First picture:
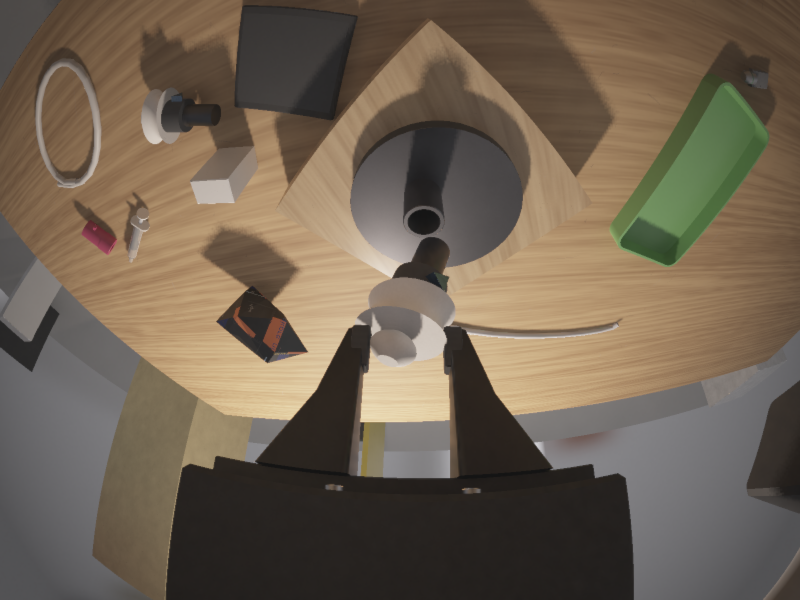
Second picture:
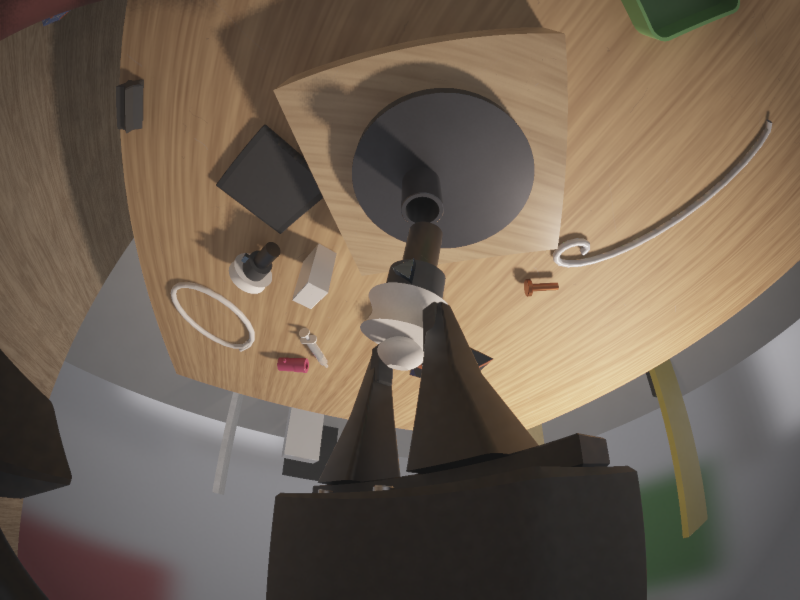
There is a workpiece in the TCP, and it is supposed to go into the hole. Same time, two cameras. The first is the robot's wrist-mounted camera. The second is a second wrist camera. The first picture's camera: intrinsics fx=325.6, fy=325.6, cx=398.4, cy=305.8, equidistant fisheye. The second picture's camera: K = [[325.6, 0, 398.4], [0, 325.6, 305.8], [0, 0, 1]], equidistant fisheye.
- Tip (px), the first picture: (434, 248)
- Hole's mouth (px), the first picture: (423, 222)
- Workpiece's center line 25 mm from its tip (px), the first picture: (418, 287)
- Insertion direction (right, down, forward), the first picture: [0.03, -0.80, 0.60]
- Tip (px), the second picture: (426, 231)
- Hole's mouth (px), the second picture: (422, 210)
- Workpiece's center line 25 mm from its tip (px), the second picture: (416, 280)
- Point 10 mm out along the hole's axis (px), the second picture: (422, 222)
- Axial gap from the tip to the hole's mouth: 22.2 mm
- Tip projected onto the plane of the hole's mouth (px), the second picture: (424, 203)
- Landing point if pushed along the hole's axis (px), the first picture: (432, 219)

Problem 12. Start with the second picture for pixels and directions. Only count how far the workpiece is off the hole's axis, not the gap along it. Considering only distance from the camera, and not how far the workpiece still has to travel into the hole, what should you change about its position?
Move it farther from the camera

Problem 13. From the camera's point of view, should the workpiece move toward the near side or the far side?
Toward the far side.

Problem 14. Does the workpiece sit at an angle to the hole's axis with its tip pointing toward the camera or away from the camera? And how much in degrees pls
14° toward

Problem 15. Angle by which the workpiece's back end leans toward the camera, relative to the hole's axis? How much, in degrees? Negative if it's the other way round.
-14
